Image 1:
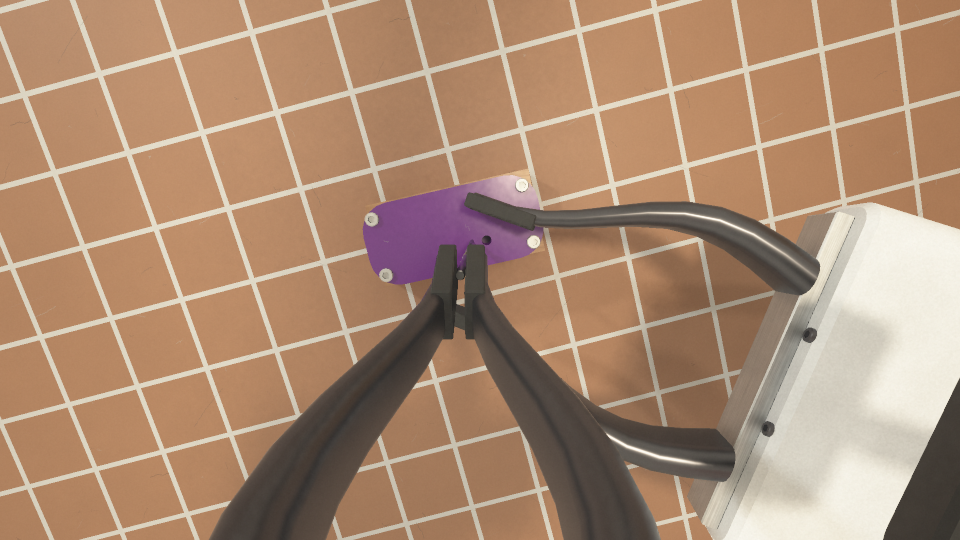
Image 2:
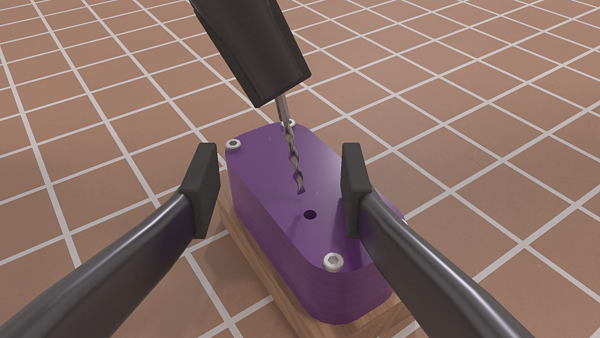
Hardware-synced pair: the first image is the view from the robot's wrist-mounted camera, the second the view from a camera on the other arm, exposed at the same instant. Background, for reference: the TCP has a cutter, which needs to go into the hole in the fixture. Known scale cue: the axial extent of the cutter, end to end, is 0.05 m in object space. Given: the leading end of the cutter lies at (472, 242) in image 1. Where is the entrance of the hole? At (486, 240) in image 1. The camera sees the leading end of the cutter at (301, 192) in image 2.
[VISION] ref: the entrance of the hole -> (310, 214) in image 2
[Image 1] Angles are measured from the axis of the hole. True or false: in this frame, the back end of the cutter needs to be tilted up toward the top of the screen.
True
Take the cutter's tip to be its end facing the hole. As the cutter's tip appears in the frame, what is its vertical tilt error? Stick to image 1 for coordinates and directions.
Tip tilted up
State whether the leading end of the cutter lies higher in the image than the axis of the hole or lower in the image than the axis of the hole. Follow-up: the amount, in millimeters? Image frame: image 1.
lower, 0.8 mm
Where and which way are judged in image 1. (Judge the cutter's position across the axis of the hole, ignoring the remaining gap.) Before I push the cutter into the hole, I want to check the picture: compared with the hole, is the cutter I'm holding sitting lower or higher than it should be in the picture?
lower
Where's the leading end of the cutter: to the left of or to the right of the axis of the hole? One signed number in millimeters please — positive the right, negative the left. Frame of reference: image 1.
-5.7
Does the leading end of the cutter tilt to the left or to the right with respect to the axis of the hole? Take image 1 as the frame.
right
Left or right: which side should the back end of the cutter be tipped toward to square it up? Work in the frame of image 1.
Right
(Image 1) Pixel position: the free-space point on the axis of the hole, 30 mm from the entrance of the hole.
(489, 245)
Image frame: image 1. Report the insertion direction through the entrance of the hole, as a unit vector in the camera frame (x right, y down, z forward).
[-0.02, -0.13, 0.99]
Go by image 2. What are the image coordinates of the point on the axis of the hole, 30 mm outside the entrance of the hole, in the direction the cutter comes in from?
(309, 137)
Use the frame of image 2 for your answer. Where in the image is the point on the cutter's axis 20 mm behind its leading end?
(289, 141)
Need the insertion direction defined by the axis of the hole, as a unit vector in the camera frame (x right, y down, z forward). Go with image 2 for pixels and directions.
[0.02, 0.75, 0.66]
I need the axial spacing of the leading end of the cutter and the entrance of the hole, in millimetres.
4.7 mm
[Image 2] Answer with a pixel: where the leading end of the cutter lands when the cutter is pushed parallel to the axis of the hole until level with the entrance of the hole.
(301, 202)
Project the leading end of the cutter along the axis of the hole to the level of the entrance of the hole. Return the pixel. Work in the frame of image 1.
(472, 242)
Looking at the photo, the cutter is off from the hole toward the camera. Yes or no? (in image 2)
No
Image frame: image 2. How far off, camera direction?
5.2 mm too far from the camera.
